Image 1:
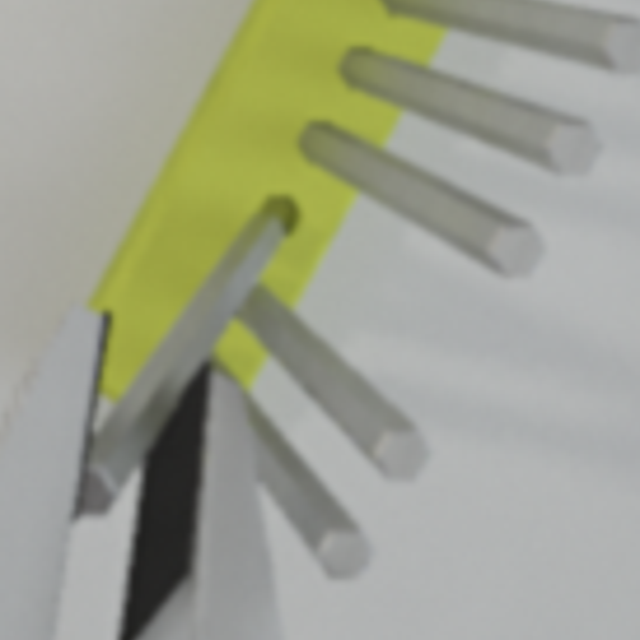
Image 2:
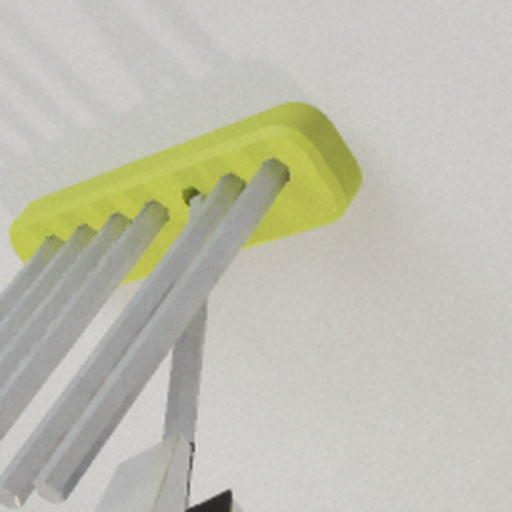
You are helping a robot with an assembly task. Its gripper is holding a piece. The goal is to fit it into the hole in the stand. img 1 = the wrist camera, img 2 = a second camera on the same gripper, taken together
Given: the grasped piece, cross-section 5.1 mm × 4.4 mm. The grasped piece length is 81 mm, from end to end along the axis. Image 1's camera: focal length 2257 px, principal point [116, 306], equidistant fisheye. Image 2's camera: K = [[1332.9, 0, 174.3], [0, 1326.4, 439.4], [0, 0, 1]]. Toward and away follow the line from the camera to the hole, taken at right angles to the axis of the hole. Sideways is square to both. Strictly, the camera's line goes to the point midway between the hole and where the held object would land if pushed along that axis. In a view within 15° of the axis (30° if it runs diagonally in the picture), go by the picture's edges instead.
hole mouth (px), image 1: [278, 216]
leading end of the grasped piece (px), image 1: [264, 232]
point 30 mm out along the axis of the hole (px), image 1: [338, 261]
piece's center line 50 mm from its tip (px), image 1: [169, 372]
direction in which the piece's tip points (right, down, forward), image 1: [0.24, -0.29, 0.93]
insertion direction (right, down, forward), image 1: [-0.13, -0.19, 0.97]
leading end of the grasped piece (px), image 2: [204, 202]
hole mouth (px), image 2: [194, 199]
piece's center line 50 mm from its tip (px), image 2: [179, 430]
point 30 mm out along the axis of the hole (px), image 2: [112, 308]
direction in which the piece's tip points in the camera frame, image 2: [0.09, -0.81, 0.58]
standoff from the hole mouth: 1.0 mm
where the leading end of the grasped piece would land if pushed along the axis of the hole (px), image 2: [206, 199]
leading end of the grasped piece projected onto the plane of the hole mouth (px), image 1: [262, 231]
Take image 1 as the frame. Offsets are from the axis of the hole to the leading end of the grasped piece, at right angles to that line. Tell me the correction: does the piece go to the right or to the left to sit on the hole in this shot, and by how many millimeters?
To the right, 1.9 millimeters
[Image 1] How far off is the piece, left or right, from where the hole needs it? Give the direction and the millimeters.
1.9 mm left
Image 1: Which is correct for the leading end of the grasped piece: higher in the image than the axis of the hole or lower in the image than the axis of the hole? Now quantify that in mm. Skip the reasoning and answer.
lower, 1.7 mm
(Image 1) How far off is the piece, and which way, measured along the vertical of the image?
1.7 mm toward the bottom
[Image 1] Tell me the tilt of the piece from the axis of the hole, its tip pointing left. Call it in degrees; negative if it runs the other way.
-21
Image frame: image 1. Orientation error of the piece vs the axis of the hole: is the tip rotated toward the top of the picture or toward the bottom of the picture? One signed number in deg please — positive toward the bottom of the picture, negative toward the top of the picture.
-6
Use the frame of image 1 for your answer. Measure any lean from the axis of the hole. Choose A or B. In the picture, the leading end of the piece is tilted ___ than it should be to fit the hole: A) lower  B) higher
B
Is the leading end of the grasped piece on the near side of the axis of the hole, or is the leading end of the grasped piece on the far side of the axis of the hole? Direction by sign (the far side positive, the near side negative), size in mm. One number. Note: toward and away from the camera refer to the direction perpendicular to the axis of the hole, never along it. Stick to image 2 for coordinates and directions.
-1.8
